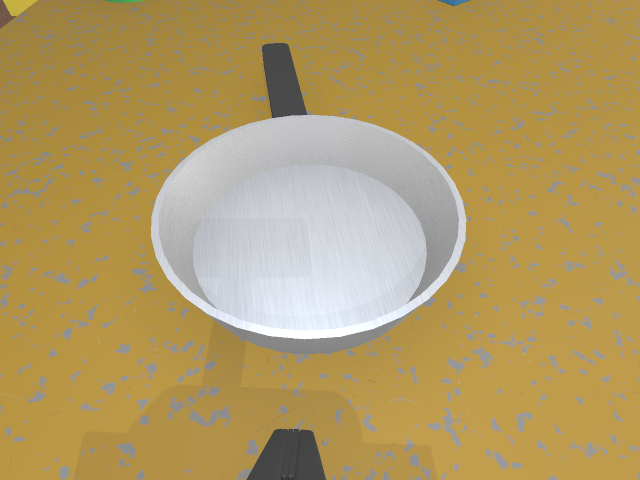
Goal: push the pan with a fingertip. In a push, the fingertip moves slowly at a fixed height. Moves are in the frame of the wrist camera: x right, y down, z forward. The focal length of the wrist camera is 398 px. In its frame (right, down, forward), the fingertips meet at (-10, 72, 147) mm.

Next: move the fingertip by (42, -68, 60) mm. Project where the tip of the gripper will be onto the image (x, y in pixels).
(382, 246)

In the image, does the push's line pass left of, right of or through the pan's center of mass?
Right of it

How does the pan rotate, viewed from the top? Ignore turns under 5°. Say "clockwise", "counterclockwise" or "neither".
counterclockwise

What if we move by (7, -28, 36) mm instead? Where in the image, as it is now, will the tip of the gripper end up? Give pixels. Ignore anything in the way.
(313, 333)

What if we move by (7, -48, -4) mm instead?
(311, 306)
